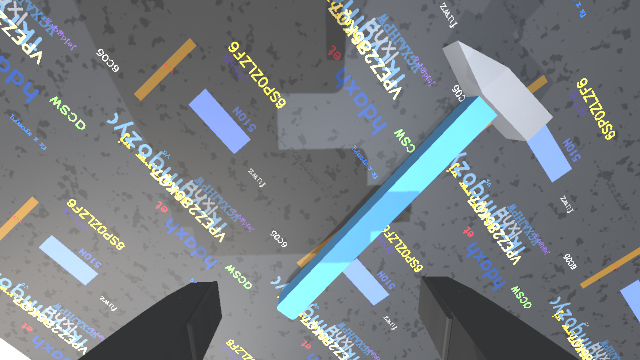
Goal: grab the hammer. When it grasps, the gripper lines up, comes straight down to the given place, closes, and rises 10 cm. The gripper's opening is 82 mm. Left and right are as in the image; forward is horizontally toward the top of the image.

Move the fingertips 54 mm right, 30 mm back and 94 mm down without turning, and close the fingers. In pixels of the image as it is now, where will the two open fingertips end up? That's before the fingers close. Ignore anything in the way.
(334, 249) and (438, 246)

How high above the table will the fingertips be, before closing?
9 mm

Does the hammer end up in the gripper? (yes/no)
no

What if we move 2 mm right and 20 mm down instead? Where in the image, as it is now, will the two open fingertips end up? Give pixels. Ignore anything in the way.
(238, 271) and (407, 267)

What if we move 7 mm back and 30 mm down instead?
(241, 271) and (396, 267)

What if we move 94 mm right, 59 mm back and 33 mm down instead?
(409, 345) and (547, 342)
